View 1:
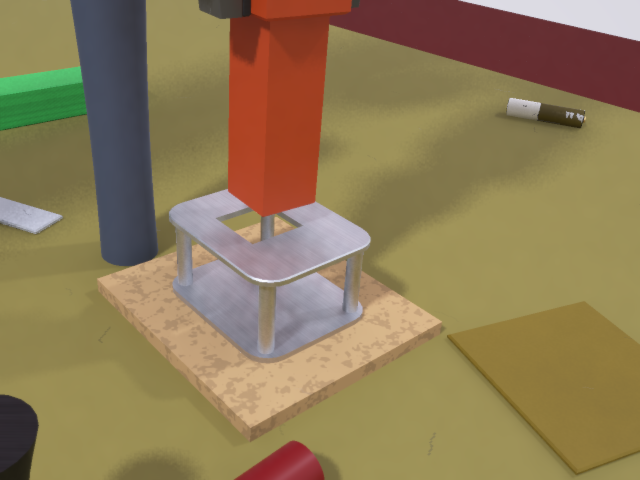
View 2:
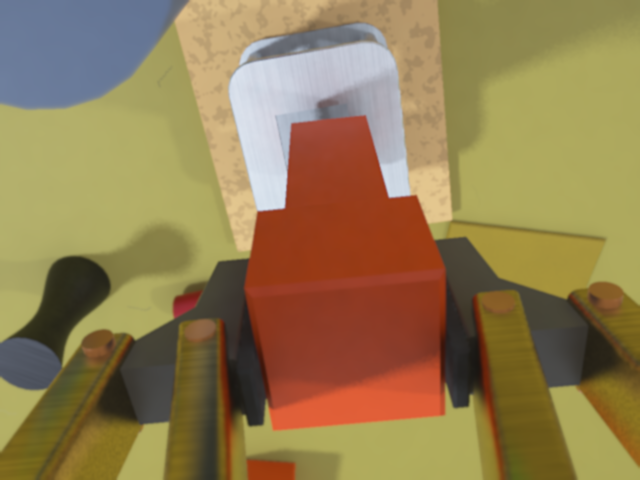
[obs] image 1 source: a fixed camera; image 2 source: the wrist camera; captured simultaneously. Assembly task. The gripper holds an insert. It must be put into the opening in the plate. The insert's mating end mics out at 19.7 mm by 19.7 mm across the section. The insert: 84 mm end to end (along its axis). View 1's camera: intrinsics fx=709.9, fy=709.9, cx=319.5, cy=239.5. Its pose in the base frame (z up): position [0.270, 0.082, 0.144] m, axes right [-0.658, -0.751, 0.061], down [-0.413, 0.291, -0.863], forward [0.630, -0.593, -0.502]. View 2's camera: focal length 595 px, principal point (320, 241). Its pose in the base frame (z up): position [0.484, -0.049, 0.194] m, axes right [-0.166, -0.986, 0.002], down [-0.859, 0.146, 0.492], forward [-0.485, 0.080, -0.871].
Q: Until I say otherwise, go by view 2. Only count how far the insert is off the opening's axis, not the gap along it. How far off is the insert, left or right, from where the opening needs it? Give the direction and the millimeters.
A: 4 mm right
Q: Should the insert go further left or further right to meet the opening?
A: left
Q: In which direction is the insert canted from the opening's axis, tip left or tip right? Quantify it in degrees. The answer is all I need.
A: Left, 1°
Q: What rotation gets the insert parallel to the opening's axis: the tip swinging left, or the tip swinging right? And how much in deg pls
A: Right, 1°
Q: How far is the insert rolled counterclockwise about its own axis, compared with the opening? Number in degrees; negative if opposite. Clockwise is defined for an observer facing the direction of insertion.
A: -4
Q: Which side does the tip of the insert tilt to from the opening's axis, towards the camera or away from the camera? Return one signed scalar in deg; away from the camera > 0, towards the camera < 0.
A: 0
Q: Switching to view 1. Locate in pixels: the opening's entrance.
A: (259, 221)
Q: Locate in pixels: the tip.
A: (271, 198)
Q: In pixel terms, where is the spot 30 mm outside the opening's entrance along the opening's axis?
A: (261, 133)
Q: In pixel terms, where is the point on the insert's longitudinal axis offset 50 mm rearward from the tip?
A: (278, 37)
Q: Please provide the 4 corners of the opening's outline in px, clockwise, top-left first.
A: (215, 218), (265, 201), (303, 225), (252, 244)
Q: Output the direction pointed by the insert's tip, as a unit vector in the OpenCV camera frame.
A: [-0.07, 0.87, 0.49]
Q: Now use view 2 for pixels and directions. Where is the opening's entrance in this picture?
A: (316, 143)
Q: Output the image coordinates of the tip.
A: (331, 153)
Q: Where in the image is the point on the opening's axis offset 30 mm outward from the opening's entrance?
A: (316, 187)
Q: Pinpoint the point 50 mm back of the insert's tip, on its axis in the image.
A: (340, 245)
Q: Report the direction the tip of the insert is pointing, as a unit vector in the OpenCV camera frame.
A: [-0.02, -0.49, 0.87]
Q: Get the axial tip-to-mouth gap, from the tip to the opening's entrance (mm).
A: 8 mm
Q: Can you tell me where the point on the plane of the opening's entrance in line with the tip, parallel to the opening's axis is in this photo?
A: (331, 143)
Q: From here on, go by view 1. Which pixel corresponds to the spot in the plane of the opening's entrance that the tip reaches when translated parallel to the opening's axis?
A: (270, 219)
